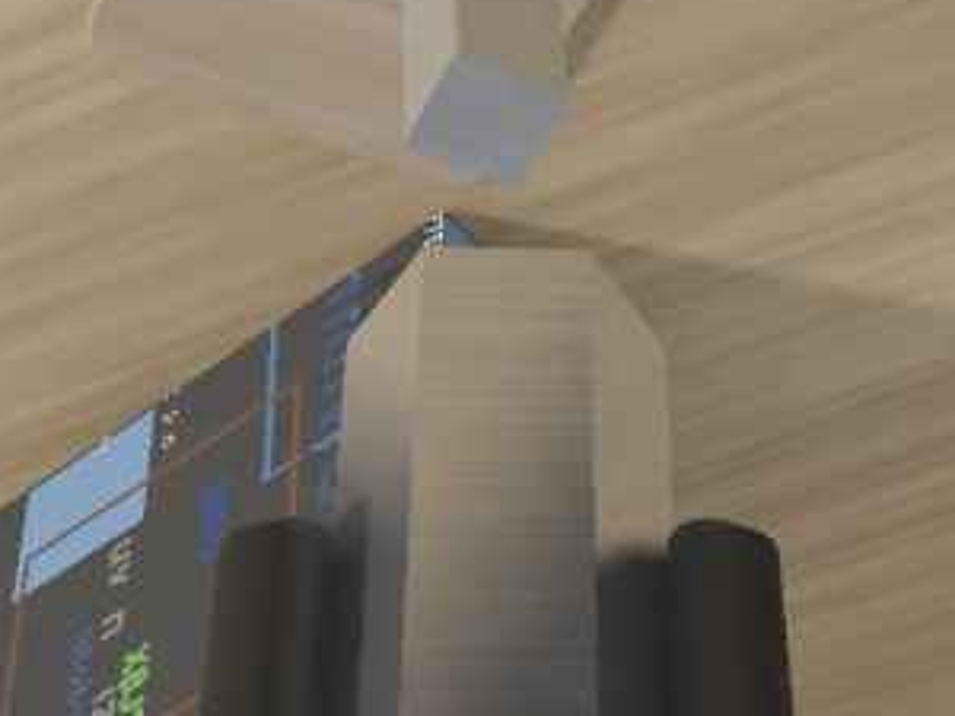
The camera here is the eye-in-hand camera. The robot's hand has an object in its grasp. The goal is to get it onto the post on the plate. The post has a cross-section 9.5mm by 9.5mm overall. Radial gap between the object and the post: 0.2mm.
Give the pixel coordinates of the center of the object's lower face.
[507, 342]
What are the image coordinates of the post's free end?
[486, 123]
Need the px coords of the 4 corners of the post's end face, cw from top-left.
[455, 51], [573, 98], [516, 190], [401, 147]
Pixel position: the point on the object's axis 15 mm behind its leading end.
[503, 513]
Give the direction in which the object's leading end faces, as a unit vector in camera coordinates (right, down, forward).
[-0.04, -0.79, 0.62]
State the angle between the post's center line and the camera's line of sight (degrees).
36.8
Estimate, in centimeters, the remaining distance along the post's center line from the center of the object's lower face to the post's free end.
2.03 cm
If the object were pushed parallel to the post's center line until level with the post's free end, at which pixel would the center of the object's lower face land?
[496, 160]
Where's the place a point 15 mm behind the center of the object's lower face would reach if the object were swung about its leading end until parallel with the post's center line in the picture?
[515, 500]
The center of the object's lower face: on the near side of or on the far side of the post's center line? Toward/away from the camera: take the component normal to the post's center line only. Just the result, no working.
Far side
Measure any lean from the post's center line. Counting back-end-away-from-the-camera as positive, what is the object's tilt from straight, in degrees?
4.8 degrees
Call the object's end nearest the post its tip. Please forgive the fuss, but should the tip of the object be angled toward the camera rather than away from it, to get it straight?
No
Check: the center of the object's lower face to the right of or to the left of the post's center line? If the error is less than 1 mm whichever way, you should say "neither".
neither
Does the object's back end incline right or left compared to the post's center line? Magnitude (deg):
3.1 degrees left
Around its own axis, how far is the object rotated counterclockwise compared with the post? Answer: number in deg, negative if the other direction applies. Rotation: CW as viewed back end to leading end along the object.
25.7
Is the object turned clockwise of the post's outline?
No.
